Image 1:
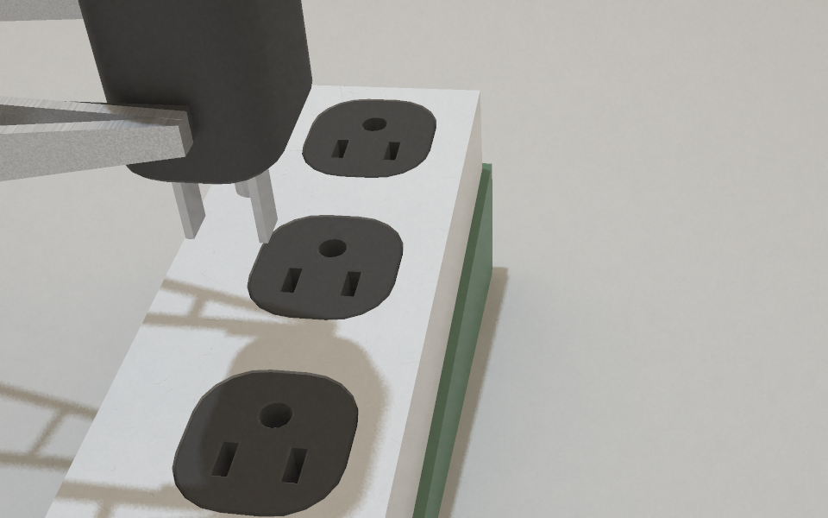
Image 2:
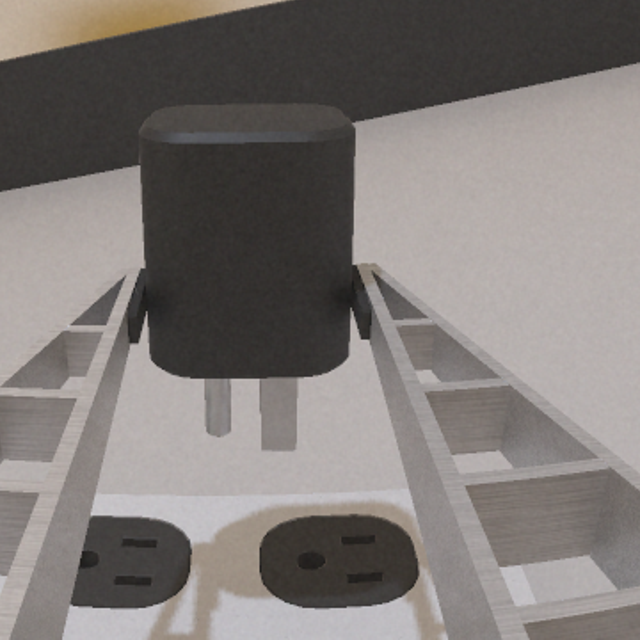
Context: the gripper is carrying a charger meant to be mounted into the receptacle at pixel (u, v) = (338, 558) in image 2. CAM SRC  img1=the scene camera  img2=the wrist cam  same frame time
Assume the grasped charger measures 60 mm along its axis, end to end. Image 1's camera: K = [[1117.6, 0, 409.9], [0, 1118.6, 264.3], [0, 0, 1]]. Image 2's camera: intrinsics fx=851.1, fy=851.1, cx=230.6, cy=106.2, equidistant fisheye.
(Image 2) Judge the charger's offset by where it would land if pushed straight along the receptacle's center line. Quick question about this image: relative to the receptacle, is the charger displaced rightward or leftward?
It's displaced leftward.
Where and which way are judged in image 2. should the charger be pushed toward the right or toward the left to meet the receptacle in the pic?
toward the right
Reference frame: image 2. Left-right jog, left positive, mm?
-18.1 mm
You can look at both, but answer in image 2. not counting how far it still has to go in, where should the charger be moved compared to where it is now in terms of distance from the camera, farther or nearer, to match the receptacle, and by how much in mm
farther, 5.2 mm
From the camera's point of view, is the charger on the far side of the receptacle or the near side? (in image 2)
The near side
